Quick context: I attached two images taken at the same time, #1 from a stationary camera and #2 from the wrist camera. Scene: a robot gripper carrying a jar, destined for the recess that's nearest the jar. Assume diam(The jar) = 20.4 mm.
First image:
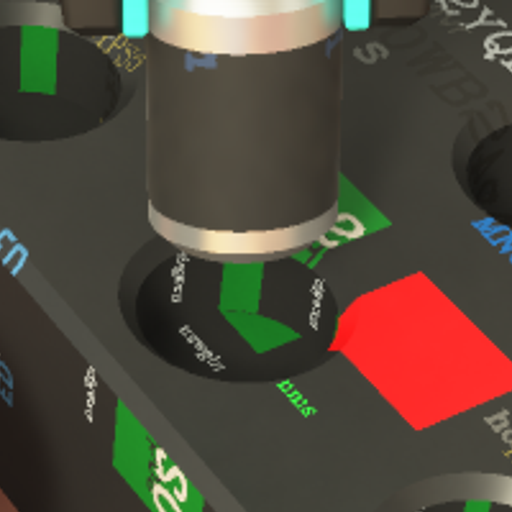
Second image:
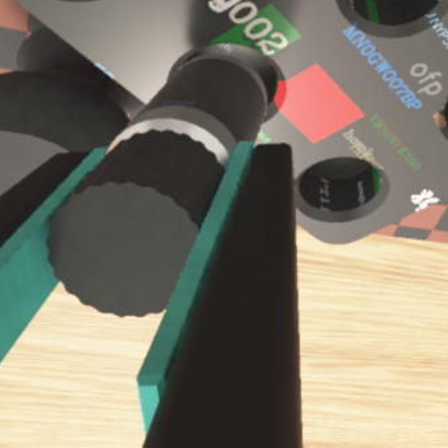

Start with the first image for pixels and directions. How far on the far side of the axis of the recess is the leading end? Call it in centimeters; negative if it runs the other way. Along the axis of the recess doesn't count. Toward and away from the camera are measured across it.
0.4

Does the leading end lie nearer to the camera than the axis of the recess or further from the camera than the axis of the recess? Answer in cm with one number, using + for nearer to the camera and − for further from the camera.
-0.4

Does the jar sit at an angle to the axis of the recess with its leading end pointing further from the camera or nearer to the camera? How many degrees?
17 degrees nearer

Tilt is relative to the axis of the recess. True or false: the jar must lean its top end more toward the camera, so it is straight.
True

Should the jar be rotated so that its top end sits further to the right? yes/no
yes

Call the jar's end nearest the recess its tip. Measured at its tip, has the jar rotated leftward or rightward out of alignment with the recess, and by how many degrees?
Rightward, 6°
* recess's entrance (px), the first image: (238, 298)
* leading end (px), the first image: (243, 231)
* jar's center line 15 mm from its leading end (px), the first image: (243, 100)
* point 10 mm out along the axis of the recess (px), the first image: (246, 228)
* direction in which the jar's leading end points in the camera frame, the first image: [0.04, 0.84, 0.53]
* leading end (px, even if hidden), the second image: (220, 96)
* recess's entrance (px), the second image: (227, 89)
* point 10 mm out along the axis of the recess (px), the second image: (220, 122)
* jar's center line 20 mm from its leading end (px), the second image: (187, 150)
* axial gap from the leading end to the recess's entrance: 0.6 cm
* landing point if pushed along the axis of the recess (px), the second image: (225, 76)
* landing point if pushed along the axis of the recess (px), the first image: (238, 274)
